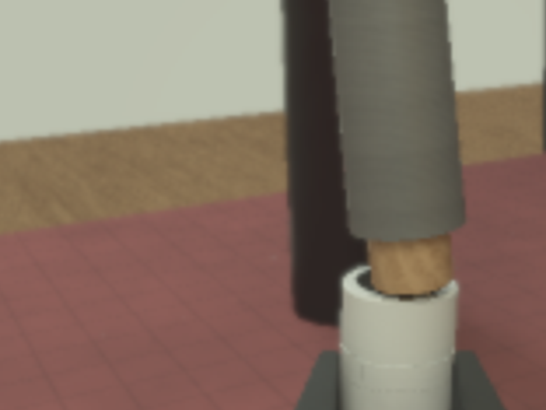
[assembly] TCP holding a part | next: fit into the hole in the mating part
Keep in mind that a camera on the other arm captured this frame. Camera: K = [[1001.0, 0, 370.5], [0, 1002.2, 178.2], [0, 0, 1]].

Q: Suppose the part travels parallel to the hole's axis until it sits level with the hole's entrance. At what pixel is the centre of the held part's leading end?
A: [412, 294]
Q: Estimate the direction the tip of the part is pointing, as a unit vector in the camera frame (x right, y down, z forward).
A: [0.09, 0.98, 0.20]
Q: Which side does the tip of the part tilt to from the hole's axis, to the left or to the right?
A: right
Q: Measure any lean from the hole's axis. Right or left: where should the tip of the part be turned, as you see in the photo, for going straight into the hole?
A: left
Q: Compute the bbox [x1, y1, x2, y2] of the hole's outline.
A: [355, 266, 445, 297]
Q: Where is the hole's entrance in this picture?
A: [400, 280]
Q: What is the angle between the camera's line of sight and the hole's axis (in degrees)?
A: 70 deg
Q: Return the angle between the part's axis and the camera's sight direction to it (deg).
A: 73 deg
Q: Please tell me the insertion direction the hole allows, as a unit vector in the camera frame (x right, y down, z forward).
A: [-0.03, 0.97, 0.24]
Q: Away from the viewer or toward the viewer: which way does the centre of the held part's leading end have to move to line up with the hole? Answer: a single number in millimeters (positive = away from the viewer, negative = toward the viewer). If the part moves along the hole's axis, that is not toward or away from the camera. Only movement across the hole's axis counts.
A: 5
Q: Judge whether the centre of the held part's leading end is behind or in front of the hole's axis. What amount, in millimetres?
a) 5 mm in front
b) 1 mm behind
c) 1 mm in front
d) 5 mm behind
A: a
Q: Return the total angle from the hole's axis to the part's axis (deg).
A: 8 deg
